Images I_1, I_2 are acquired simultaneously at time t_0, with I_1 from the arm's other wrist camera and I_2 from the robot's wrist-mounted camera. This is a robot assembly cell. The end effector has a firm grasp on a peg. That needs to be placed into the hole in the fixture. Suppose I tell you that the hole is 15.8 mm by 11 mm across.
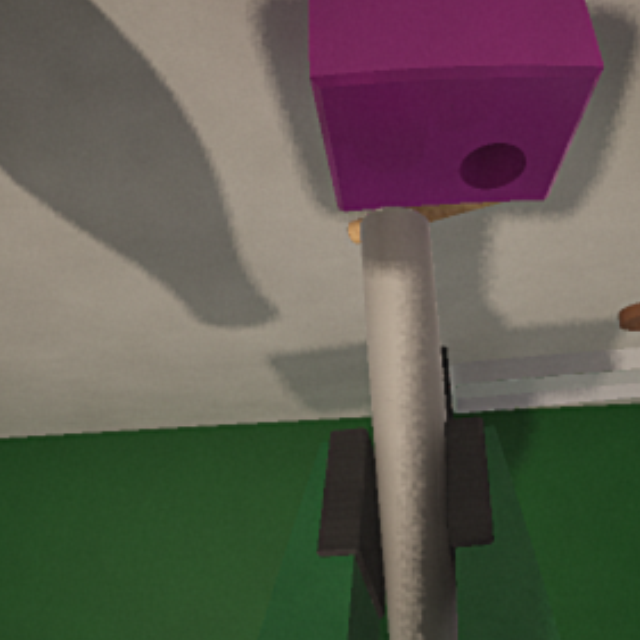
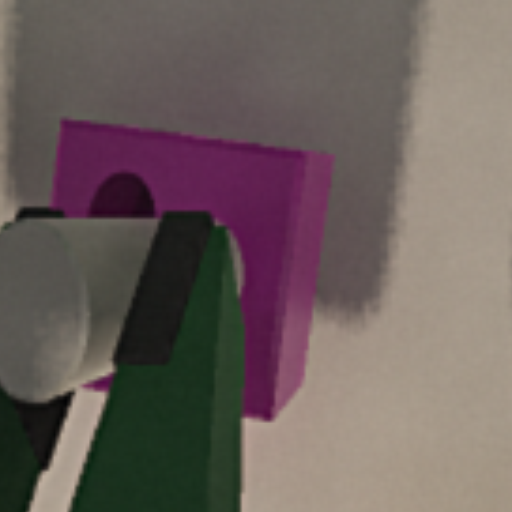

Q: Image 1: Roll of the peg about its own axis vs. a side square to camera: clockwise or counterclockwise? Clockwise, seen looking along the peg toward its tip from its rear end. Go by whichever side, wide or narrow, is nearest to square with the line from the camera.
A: Counterclockwise
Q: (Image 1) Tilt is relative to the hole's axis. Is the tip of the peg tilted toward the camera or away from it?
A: toward
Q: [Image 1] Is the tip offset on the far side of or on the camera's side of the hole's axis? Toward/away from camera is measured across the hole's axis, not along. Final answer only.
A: Camera's side
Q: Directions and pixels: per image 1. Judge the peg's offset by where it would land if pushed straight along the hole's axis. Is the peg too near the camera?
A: Yes
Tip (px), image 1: (394, 224)
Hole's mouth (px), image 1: (492, 167)
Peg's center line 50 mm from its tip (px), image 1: (420, 559)
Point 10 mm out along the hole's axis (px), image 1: (500, 221)
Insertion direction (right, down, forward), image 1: [-0.08, -0.99, 0.12]
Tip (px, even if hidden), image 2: (206, 273)
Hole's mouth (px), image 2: (121, 223)
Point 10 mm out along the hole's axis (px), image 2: (98, 227)
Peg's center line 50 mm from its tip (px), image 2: (84, 299)
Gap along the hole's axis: 11.2 mm
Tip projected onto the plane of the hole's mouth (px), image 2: (225, 266)
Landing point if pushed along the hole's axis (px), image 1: (389, 161)
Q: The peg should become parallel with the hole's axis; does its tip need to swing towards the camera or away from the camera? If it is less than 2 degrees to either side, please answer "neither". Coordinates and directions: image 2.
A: neither
